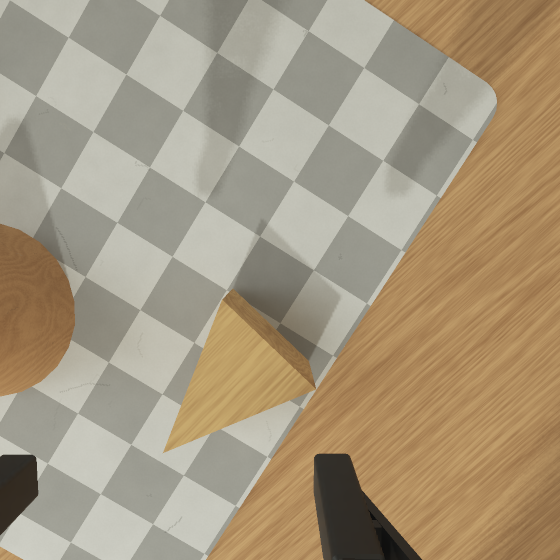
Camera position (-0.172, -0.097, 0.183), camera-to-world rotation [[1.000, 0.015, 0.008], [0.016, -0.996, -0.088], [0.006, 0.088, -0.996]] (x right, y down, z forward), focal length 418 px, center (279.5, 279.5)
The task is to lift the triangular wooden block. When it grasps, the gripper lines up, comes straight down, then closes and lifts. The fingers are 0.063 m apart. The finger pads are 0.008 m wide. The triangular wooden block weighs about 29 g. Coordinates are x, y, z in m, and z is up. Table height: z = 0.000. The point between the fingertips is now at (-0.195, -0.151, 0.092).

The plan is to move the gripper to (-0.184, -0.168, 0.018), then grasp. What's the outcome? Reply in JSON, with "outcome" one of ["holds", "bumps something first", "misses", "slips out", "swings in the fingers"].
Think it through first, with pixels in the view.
Open fingertips: (168, 415) and (322, 415)
Their height above the table: 0.018 m
Way in: clear.
The fingers overlap it by 0.019 m from their tips.
Width at the pads: 0.019 m
Once gripped, the pads press on it about 25° from head-on.
Weight: about 29 g
Center of mass: (238, 366), 0.025 m horizontally from the middle of where it's gripped
The pads can hold that.
Answer: {"outcome": "holds"}

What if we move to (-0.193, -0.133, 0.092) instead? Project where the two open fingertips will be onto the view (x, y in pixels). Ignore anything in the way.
(44, 398) and (323, 398)

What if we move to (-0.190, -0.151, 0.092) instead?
(59, 475) and (333, 474)
